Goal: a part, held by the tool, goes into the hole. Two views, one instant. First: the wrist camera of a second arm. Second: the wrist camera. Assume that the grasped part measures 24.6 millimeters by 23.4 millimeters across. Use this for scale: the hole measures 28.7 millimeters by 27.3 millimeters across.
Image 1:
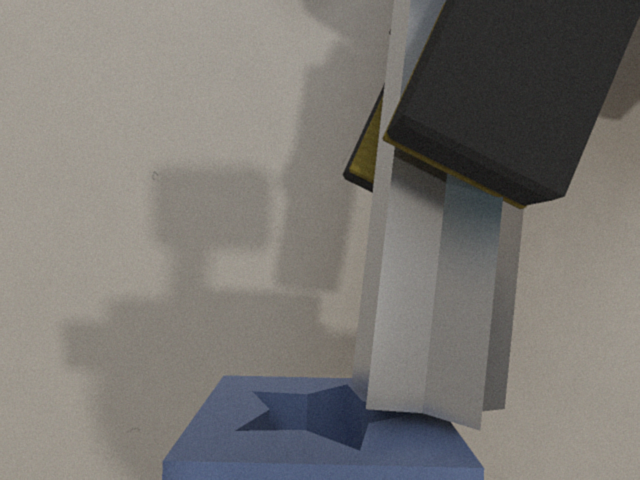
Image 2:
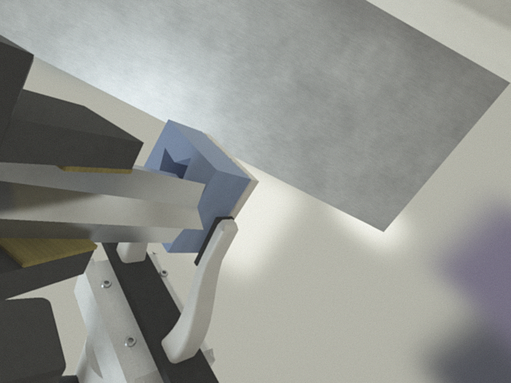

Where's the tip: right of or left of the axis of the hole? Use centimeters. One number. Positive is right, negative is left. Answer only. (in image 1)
1.6

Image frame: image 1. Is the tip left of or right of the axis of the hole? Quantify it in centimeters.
1.6 cm right

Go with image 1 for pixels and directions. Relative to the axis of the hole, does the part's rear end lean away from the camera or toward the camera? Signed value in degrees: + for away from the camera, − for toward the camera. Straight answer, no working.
3

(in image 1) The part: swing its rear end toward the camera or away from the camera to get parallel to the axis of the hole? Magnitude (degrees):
3° toward

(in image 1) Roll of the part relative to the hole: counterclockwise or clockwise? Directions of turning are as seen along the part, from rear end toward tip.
counterclockwise
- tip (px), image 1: [424, 400]
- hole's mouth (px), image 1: [322, 410]
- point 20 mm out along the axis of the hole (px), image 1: [325, 282]
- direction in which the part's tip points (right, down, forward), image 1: [-0.12, 0.99, -0.05]
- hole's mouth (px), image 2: [167, 182]
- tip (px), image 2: [181, 207]
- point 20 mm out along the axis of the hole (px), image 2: [118, 172]
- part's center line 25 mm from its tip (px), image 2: [119, 199]
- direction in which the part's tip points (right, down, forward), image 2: [0.55, 0.13, 0.83]
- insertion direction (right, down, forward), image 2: [0.63, 0.15, 0.76]
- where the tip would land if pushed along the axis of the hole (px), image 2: [186, 208]
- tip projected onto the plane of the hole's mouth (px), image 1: [424, 413]

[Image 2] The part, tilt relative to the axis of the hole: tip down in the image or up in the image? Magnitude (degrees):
0°
